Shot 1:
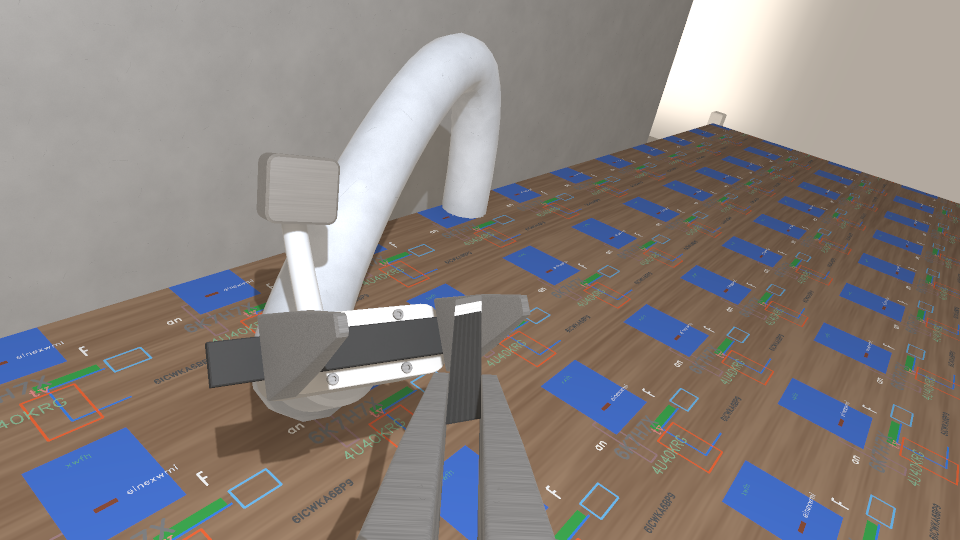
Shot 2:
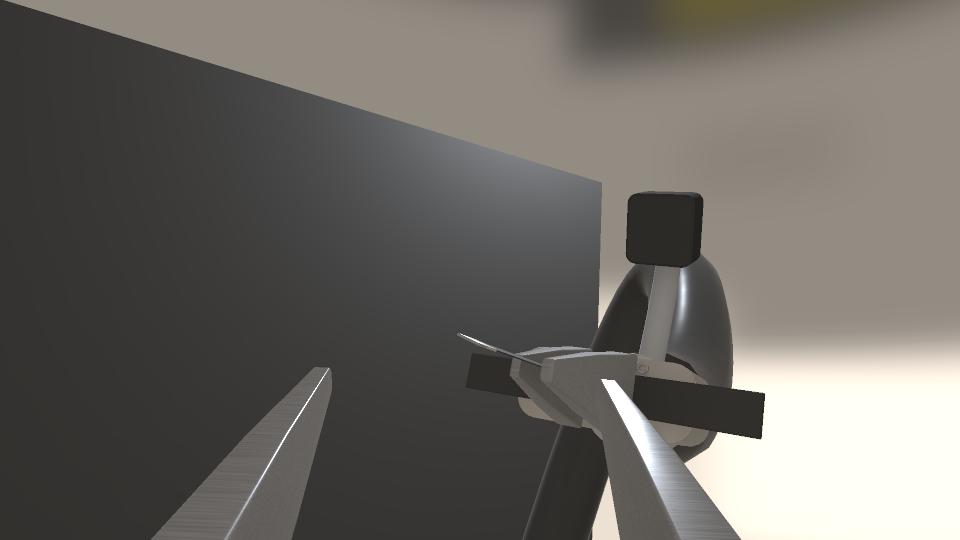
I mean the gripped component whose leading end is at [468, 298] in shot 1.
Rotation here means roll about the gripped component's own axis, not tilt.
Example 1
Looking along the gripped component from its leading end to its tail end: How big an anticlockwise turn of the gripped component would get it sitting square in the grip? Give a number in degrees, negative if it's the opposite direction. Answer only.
15
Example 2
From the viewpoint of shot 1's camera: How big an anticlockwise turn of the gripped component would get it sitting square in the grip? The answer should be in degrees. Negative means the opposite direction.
-15
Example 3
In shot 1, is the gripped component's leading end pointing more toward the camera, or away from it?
away
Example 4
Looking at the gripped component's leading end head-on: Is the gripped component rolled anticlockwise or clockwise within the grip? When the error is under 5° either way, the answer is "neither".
clockwise
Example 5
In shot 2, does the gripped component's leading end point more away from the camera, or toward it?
toward
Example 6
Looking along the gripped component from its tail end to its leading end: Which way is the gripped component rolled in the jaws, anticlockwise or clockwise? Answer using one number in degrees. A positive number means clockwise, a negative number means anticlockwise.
-15
